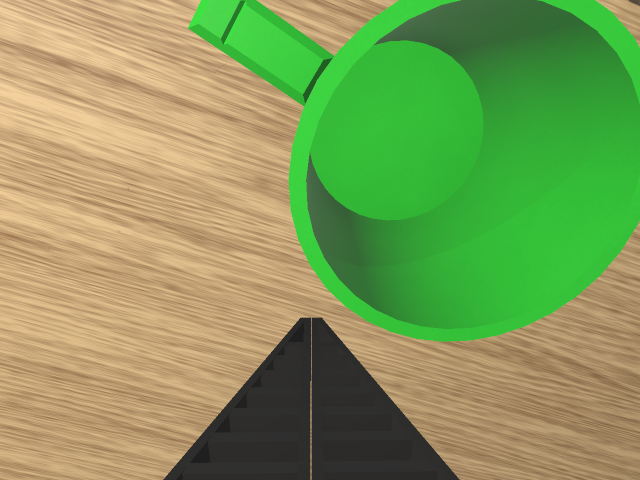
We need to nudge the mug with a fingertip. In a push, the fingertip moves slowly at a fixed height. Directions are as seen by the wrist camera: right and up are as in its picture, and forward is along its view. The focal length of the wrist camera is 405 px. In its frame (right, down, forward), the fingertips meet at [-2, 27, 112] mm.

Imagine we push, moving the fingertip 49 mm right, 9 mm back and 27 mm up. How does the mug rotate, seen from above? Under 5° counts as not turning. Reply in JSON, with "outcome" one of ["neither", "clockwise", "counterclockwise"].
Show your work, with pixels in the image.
The push goes from [311, 338] to [503, 242].
In the image, it goes mostly right.
The center of mass is at [400, 139]. Projected to the push's height, it's at [428, 157].
The push's line passes below the center of mass.
Pushing right, below the center of mass, turns it counterclockwise.
Answer: {"outcome": "counterclockwise"}

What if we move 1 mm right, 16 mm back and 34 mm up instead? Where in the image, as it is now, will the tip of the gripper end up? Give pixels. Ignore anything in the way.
[312, 213]

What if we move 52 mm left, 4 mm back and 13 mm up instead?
[114, 292]

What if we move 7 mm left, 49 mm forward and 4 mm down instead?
[295, 318]

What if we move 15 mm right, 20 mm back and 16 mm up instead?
[376, 288]
